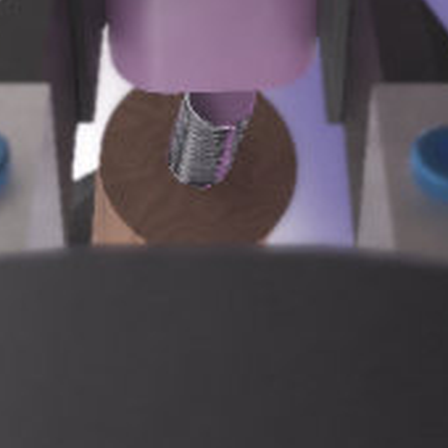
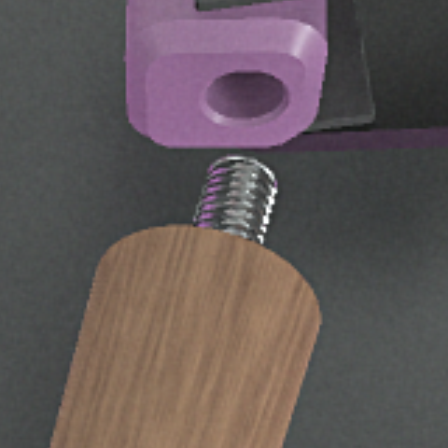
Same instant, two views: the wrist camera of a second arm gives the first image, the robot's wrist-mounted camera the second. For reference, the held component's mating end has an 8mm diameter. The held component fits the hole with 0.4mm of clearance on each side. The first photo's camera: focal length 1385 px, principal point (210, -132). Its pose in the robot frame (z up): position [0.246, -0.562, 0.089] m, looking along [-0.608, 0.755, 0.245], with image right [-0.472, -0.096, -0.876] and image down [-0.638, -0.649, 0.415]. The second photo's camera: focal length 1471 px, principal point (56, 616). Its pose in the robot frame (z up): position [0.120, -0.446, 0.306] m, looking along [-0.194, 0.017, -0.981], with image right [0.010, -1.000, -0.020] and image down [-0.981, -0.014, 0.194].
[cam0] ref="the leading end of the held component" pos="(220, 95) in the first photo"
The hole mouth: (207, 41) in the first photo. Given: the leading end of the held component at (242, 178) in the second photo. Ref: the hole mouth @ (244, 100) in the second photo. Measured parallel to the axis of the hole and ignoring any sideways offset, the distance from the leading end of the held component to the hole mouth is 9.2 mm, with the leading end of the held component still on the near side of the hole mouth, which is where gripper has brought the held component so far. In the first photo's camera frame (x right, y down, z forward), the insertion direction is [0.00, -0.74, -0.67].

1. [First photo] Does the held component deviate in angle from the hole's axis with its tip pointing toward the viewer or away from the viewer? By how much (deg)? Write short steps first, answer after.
Tip at (220, 95)
30 mm back along its center line: (185, 198)
If it were straight, that would be at (218, 248)
The difference has a component of 44.4 px away from the viewer
At about 6.81 px/mm, that's 44.4 / 6.81 = 6.5 mm
Its tail end leans asin(6.5 / 30) = 13° that way, so its tip points toward the viewer
Final answer: 13 degrees toward

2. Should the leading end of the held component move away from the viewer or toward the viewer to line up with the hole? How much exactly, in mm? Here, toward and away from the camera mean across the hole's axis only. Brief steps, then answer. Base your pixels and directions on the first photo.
The first photo: tip at (220, 95), hole at (207, 41)
The second photo: tip at (242, 178), hole at (244, 100)
Let g be the gap along the axis, d the offset away from the first photo's camera, and s the offset to the right in the first photo
s ≈ 1.4 mm
In the first photo it looks 5.9 mm out along the axis: 0.66 g - 0.75 d + 0.01 s = 5.9
In the second photo it looks -0.2 mm across the axis (right is positive): -1.0 d = -0.2
Solving: g = 9.1 mm, d = 0.2 mm
Final answer: 0.2 mm toward

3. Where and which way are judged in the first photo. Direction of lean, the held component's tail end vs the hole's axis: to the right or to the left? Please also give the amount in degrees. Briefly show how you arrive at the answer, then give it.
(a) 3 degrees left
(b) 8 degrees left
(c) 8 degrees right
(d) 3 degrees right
Tip at (220, 95)
30 mm back along its center line: (185, 198)
If it were straight, that would be at (218, 248)
The difference has a component of 33.0 px to the left
At about 7.93 px/mm, that's 33.0 / 7.93 = 4.2 mm
Its tail end leans asin(4.2 / 30) = 8° that way, so its tip points to the right
Final answer: b

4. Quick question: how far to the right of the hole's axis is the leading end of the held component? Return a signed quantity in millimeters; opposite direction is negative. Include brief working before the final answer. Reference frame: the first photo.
Tip at (220, 95), hole at (207, 41)
Gap along the axis ≈ 9.2 mm
Pushed straight in, it lands at (221, 40)
Its miss has a component of 13.4 px to the right
Scale that way ≈ 9.47 px/mm
Offset = 13.4 / 9.47 = 1.4 mm
Final answer: +1.4

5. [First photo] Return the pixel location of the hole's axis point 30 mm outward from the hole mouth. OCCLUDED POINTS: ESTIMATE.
(206, 206)

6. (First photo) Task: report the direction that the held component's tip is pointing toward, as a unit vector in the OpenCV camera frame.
[0.14, -0.57, -0.81]

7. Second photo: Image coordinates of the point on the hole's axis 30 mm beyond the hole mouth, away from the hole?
(244, 341)

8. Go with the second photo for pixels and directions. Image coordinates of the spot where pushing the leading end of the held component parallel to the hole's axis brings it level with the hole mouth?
(242, 108)

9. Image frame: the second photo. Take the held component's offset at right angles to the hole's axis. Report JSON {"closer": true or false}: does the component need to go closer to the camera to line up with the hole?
{"closer": true}
